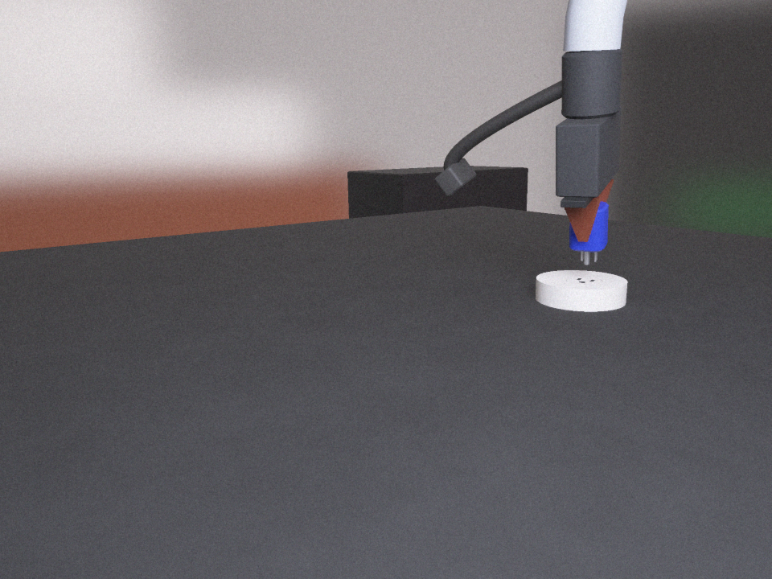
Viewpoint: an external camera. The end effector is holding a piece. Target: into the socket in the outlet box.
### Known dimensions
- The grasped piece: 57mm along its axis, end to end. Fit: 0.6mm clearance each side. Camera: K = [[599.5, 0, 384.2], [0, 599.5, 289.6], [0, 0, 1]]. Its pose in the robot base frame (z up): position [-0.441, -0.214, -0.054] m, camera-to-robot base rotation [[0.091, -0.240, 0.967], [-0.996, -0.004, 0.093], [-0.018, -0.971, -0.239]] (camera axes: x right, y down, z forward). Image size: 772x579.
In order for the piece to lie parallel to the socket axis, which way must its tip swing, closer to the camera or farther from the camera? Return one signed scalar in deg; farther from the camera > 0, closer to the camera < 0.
-10
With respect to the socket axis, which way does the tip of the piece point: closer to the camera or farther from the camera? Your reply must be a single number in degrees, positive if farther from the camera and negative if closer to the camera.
10
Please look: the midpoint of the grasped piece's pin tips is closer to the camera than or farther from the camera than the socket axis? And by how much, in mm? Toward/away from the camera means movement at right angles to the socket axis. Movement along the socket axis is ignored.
Can't tell exactly from this view: somewhere between 4.0 mm farther and 23.0 mm farther. A closer look or another angle would help.
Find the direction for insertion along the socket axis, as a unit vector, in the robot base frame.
[0.00, 0.00, -1.00]
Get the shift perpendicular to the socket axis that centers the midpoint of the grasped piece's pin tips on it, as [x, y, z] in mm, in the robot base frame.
[-9.7, 4.9, 0.0]
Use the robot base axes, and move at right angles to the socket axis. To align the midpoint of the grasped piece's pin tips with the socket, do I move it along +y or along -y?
+y
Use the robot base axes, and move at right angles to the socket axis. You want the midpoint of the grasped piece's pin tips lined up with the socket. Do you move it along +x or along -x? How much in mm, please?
Hard to tell from this view: probably between 12.0 mm -x and 1.0 mm +x. I'd look again from closer, or from another side.
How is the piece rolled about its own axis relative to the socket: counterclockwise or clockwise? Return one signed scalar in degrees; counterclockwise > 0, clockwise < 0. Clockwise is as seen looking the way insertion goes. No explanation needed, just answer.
4
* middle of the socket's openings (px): (584, 280)
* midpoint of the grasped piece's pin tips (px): (588, 262)
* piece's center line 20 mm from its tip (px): (588, 242)
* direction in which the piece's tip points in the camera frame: [0.11, 0.92, 0.39]
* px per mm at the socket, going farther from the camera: 0.2
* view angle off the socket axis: 77°
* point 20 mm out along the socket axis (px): (585, 260)
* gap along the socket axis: 16.4 mm
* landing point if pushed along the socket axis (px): (586, 278)
